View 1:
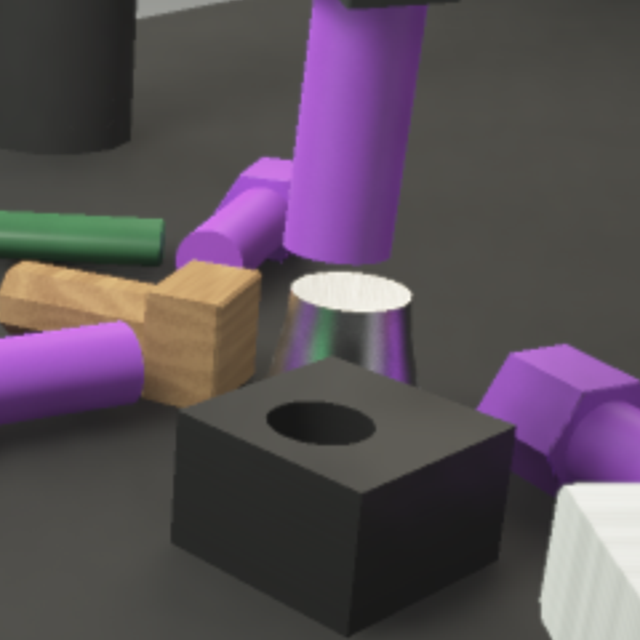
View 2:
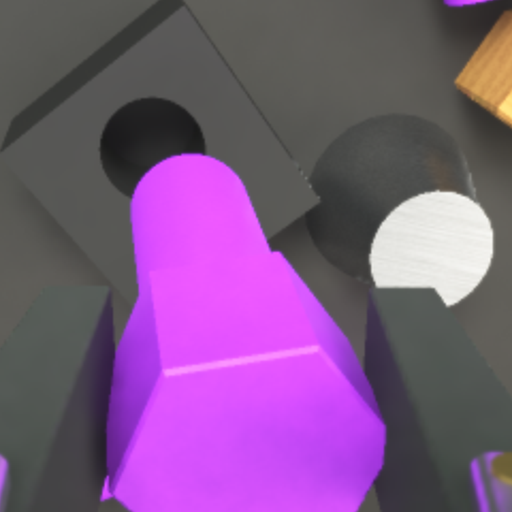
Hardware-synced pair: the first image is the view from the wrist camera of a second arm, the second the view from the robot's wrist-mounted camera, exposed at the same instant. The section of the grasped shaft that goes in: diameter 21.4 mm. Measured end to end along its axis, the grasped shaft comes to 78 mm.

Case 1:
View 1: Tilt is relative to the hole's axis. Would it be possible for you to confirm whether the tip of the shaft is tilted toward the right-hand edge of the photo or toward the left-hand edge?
It is tilted toward the left-hand edge.
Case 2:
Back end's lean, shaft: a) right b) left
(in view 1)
a
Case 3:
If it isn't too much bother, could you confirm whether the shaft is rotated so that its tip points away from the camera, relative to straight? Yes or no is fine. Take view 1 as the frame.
No
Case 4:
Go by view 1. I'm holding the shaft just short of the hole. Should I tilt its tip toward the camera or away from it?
Away from the camera.
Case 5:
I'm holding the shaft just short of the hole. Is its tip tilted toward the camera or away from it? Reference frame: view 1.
Toward the camera.
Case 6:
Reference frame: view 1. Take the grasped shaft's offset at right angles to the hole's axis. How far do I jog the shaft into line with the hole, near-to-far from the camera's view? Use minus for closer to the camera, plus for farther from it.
-5.5 mm
